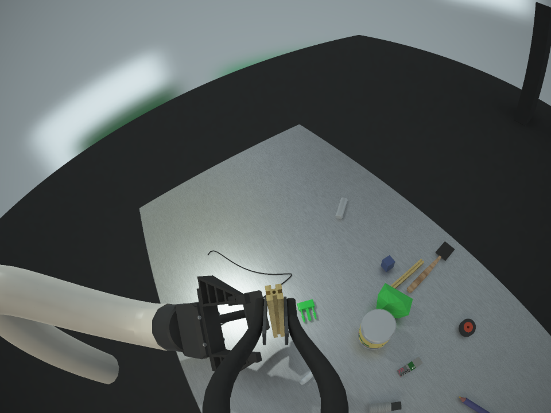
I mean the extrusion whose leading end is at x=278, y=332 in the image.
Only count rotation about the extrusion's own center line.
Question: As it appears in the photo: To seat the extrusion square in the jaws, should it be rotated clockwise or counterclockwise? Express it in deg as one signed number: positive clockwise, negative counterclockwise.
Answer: 8
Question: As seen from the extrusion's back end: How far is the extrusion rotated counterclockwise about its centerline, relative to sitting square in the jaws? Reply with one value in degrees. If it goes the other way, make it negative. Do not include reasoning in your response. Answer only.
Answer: 8
